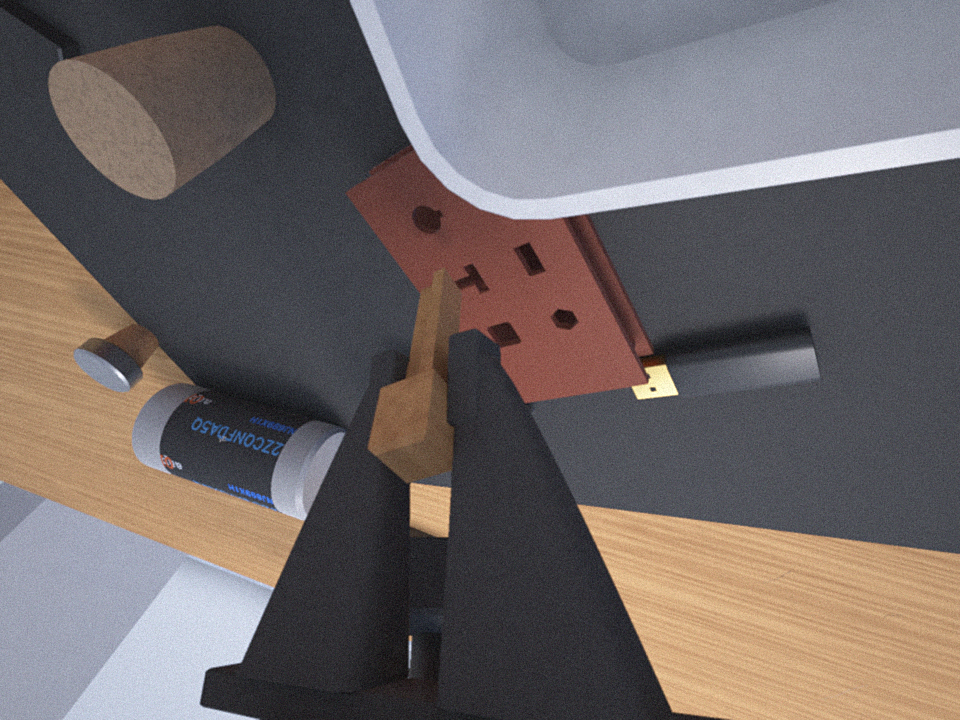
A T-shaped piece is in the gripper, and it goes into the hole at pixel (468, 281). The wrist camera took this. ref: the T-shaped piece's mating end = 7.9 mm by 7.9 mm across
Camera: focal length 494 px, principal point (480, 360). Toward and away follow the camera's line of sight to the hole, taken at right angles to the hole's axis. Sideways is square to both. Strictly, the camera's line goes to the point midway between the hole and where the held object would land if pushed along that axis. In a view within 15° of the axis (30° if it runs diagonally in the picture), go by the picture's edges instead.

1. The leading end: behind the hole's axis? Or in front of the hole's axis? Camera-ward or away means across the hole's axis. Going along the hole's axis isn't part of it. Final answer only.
In front
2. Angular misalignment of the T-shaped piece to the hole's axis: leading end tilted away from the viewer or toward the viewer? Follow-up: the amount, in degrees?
10° away
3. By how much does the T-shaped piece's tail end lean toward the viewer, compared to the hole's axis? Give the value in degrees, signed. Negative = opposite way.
10
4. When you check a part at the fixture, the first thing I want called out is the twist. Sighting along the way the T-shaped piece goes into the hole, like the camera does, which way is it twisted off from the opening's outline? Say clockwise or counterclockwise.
clockwise
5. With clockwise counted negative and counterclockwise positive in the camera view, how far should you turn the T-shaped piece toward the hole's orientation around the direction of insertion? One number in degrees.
+5°
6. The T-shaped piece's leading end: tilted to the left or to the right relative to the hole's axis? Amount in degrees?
15° left
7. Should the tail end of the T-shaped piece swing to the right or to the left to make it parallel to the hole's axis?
Left
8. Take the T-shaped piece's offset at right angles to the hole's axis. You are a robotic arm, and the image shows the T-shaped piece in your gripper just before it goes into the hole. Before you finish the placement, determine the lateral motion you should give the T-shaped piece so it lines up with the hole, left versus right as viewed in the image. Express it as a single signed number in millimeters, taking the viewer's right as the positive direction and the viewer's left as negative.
+5.3 mm
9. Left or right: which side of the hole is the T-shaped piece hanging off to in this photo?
left
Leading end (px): (438, 287)
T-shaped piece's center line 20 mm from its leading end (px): (430, 346)
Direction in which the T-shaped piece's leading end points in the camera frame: [0.02, -0.70, 0.71]
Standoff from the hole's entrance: 11.3 mm
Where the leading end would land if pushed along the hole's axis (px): (456, 260)
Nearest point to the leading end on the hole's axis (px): (451, 309)
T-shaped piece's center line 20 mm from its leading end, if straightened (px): (400, 344)
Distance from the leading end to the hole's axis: 6.5 mm
